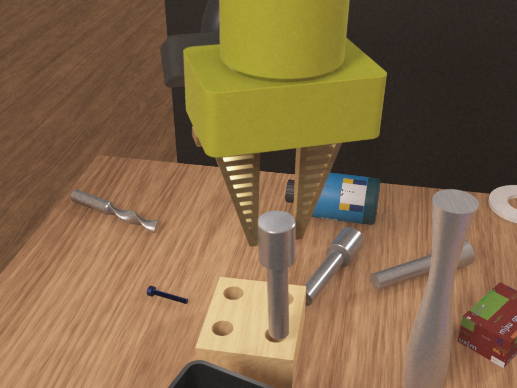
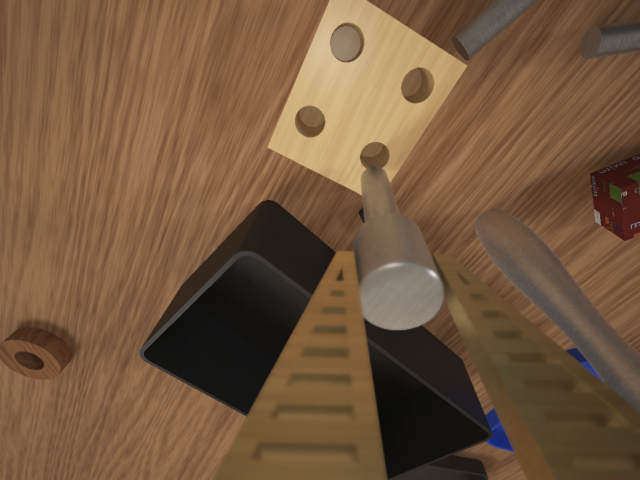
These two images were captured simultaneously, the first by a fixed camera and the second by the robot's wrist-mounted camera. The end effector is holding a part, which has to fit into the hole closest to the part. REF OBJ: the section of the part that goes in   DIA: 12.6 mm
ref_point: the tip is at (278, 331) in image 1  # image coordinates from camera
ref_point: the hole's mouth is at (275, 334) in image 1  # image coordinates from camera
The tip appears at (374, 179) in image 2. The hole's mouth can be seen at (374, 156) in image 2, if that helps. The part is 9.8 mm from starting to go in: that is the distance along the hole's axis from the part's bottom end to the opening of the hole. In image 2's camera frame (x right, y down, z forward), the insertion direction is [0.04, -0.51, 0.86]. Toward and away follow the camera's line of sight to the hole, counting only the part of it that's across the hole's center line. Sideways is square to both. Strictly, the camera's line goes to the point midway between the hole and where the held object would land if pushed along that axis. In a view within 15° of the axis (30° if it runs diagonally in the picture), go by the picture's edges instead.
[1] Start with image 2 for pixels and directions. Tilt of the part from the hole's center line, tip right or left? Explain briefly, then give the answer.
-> Tip at (374, 179)
50 mm back along its center line: (385, 232)
If it were straight, that would be at (390, 232)
The difference has a component of 4.7 px left
At about 3.11 px/mm, that's 4.7 / 3.11 = 1.5 mm
Its rear end leans asin(1.5 / 50) = 2° that way, so its tip points right
=> right

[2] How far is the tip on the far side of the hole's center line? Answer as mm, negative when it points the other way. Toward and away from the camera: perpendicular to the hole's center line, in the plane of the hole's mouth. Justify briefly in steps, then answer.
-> Image 2: tip at (374, 179), hole at (374, 156)
Image 1: tip at (278, 331), hole at (275, 334)
Let g be the gap along the axis, d the offset away from image 2's camera, and s the offset to the right in image 2
s ≈ -3.6 mm
In image 2 it looks 9.4 mm out along the axis: 0.3 g + 0.95 d + 0.04 s = 9.4
In image 1 it looks 1.7 mm out along the axis: 0.72 g - 0.52 d + 0.46 s = 1.7
Solving: g = 9.7 mm, d = 7.0 mm
=> 7.0

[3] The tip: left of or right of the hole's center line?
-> left
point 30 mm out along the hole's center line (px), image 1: (276, 298)
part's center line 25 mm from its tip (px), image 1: (278, 301)
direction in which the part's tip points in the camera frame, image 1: [0.04, 0.84, 0.55]
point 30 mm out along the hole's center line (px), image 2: (382, 178)
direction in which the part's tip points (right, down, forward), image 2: [0.07, -0.51, 0.86]
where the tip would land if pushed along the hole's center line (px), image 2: (372, 172)
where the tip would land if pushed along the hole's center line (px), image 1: (278, 343)

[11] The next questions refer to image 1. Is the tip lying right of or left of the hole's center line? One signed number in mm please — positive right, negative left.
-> 1.9

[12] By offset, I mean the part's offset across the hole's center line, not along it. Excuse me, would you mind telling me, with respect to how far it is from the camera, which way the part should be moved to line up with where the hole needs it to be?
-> Farther from the camera

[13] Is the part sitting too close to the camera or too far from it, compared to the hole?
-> Too close
